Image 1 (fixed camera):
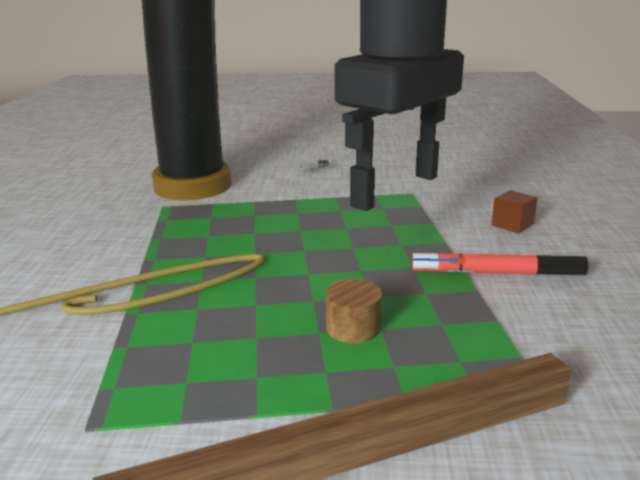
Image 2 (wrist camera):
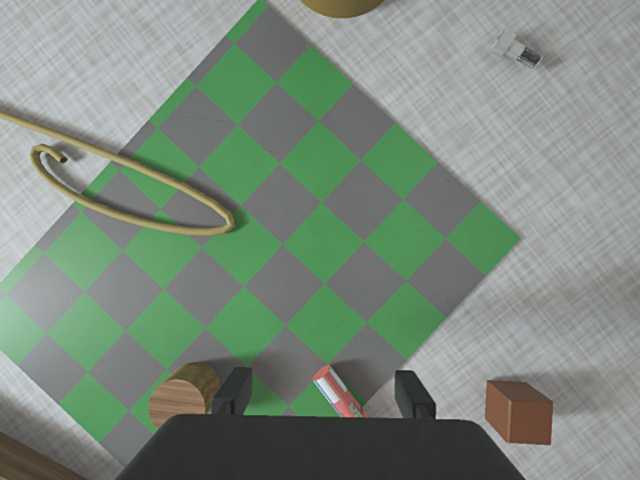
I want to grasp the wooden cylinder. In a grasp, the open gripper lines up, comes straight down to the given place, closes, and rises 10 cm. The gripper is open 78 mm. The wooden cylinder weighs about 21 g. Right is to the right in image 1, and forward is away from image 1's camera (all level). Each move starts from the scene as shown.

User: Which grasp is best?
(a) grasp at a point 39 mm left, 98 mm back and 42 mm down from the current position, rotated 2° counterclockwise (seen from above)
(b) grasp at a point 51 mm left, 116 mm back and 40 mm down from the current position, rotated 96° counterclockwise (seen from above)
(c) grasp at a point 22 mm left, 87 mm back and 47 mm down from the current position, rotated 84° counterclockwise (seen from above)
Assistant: (a)

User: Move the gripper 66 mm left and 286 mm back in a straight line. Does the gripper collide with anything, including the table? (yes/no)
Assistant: no

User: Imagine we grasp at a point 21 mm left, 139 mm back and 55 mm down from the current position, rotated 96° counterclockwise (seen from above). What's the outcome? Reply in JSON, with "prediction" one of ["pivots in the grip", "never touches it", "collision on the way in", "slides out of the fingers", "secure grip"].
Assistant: {"prediction": "collision on the way in"}

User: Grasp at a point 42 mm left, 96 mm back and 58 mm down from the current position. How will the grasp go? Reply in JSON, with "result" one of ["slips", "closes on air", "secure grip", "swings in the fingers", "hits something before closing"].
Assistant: {"result": "secure grip"}

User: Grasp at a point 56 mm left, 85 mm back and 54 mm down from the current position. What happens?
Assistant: A finger catches its edge, and pushes it aside.

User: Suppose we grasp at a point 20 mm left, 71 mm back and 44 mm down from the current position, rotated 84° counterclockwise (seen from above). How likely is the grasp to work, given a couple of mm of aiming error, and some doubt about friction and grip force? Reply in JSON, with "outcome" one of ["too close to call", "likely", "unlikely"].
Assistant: {"outcome": "unlikely"}

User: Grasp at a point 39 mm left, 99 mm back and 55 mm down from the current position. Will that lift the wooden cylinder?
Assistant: Yes.

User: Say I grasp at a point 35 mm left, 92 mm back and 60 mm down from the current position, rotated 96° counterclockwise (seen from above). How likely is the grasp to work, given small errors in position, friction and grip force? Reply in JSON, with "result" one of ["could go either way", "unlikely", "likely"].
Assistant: {"result": "likely"}

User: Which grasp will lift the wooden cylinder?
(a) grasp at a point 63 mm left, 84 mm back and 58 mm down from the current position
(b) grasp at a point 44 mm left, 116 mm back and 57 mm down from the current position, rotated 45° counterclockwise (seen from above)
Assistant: (b)

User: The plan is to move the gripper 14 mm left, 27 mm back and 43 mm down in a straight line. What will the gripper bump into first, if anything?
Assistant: Nothing
